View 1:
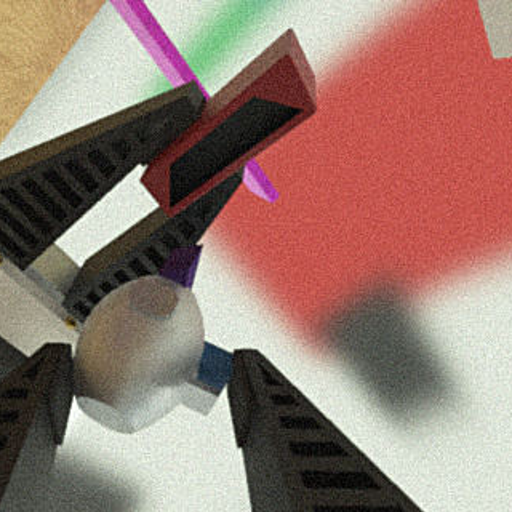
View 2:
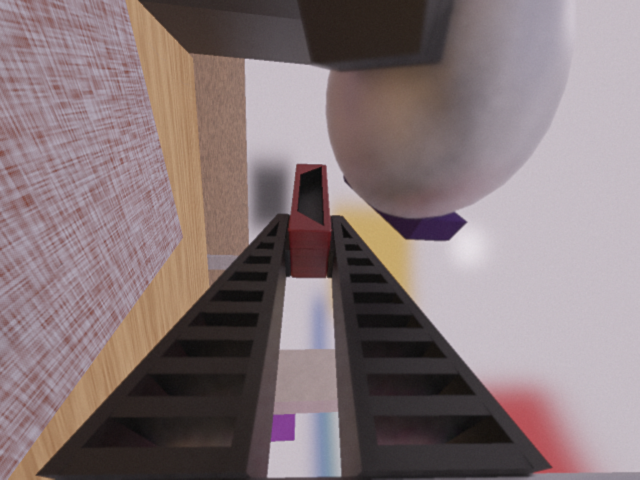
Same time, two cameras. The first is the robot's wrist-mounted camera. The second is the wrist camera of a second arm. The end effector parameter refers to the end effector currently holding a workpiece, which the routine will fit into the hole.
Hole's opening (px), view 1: [218, 149]
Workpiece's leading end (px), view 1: [181, 281]
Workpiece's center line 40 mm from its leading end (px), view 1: [116, 397]
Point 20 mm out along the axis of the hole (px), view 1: [206, 188]
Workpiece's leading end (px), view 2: [382, 202]
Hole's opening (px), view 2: [310, 191]
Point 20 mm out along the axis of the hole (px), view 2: [312, 137]
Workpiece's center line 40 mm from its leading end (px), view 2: [461, 16]
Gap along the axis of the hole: 1.30 cm
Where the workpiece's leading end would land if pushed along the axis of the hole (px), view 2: [373, 237]
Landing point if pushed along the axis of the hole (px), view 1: [189, 255]
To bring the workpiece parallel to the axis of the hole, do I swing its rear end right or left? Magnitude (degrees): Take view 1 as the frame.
Right, 10°
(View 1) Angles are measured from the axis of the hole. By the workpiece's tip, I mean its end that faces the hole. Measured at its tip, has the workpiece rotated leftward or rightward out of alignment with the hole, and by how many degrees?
Rightward, 10°
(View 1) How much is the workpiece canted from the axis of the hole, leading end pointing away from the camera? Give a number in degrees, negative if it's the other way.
-14
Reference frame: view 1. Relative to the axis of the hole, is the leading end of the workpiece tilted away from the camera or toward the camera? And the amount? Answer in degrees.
Toward, 14°
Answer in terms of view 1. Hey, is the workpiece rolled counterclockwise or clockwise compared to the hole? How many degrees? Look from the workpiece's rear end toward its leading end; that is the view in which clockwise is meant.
Counterclockwise, 38°
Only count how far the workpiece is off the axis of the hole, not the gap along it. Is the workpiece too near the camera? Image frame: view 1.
No
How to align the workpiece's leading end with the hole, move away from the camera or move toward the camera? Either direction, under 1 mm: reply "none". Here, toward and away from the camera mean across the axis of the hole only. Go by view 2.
Away
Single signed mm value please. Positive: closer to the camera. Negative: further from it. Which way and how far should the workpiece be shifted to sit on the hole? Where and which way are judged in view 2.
-22.2
